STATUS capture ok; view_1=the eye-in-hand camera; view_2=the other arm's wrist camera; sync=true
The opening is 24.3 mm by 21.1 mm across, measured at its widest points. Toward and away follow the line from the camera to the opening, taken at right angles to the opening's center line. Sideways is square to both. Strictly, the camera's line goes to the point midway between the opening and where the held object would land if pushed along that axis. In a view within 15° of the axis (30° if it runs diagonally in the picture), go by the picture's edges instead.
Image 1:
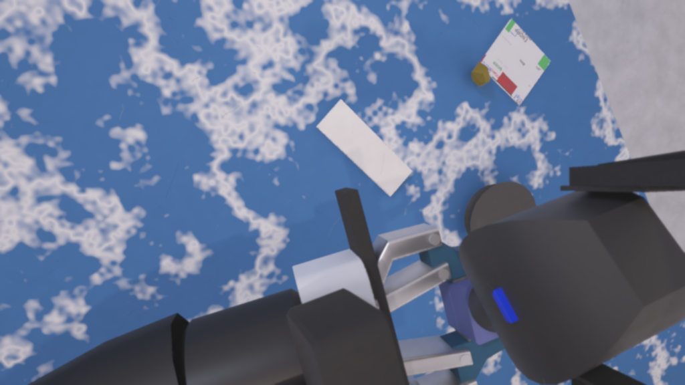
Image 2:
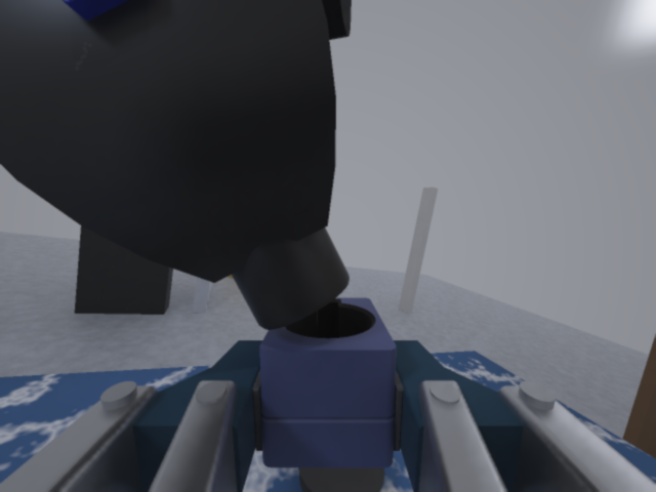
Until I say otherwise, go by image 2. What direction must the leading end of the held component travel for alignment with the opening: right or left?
right

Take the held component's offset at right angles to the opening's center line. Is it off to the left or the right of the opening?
left

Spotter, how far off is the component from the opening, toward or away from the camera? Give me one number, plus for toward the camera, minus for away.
+8.6 mm

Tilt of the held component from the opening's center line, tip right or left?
right

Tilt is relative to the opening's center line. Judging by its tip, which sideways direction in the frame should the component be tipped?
Left
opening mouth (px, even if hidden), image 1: [502, 304]
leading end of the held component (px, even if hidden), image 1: [492, 306]
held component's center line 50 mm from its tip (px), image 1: [568, 277]
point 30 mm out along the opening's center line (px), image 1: [557, 328]
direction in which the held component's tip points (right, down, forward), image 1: [-0.11, 0.41, 0.90]
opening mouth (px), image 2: [328, 317]
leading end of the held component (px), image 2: [306, 301]
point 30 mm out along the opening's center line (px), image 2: [328, 190]
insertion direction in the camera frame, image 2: [0.00, 1.00, 0.09]
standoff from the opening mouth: 6.7 mm
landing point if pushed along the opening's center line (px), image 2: [306, 332]
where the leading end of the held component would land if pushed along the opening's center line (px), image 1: [482, 301]

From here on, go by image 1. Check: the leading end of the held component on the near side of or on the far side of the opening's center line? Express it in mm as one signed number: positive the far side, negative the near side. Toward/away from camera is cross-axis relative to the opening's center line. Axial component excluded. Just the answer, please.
-9.5

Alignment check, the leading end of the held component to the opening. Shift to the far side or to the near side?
far side
